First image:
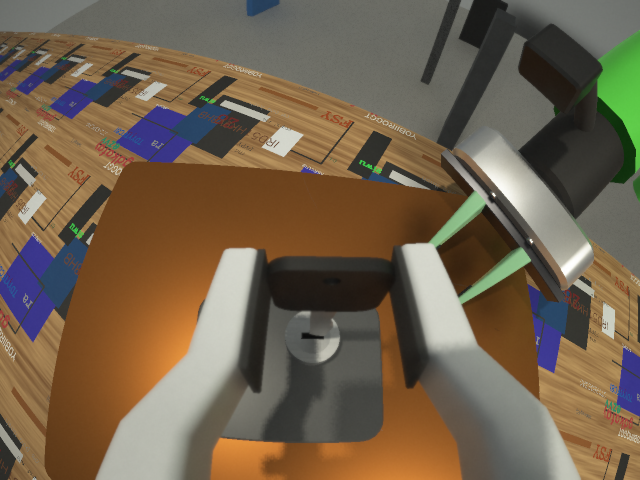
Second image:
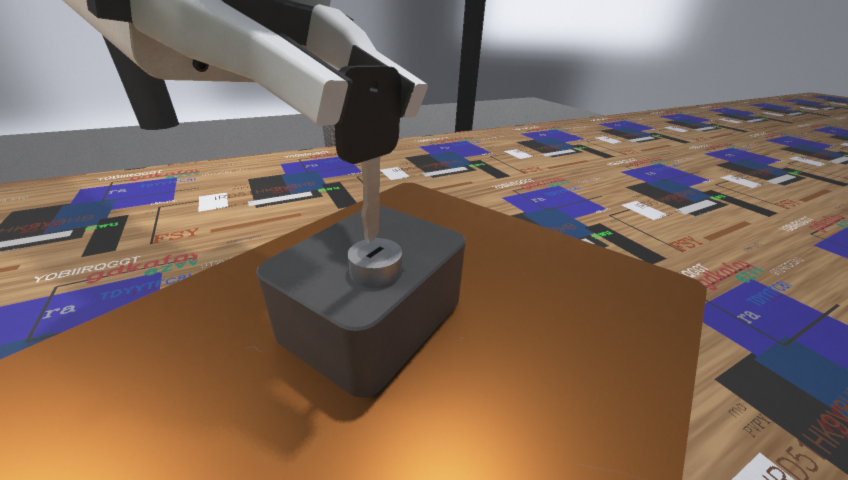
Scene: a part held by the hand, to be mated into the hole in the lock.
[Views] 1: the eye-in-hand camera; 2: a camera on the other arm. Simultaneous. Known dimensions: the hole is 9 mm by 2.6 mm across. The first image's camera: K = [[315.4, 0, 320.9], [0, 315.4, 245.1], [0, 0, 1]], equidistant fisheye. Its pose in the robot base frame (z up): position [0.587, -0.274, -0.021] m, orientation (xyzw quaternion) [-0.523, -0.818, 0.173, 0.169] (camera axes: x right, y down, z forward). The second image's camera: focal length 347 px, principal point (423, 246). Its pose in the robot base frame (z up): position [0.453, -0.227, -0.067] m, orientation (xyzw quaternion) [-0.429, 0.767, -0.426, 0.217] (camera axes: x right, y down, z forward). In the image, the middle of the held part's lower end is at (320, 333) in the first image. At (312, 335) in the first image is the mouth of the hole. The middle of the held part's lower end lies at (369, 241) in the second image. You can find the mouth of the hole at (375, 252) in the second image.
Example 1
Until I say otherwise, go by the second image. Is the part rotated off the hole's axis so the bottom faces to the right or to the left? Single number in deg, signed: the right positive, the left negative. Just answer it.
-3

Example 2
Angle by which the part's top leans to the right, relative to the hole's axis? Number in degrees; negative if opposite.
3

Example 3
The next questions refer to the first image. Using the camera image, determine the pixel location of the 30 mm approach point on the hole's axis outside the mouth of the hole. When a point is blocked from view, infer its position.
(319, 317)

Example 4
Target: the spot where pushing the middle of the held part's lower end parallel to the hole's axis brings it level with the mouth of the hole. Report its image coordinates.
(319, 336)

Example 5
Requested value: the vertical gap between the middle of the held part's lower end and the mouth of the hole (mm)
6.7

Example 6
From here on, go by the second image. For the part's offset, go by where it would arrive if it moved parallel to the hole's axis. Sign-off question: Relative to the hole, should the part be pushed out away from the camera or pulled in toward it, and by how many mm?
Out away from the camera, 1.9 mm

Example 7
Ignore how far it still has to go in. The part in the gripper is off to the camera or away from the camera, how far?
To the camera, 1.9 mm.

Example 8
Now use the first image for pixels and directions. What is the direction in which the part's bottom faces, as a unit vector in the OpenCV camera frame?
[-0.04, 0.48, 0.87]

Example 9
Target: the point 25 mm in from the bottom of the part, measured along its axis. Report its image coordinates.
(324, 314)

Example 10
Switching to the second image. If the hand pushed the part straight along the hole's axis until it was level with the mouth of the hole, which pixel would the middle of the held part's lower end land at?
(370, 255)

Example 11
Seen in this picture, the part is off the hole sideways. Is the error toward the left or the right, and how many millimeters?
Toward the left, 1.9 mm

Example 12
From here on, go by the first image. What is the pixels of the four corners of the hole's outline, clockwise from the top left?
(301, 332), (323, 332), (323, 339), (301, 338)

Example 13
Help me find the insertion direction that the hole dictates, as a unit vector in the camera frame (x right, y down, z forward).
[-0.10, 0.46, 0.88]

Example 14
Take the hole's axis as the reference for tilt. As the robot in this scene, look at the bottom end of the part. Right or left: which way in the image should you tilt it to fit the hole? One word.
left

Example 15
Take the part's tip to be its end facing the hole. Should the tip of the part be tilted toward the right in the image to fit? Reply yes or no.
no
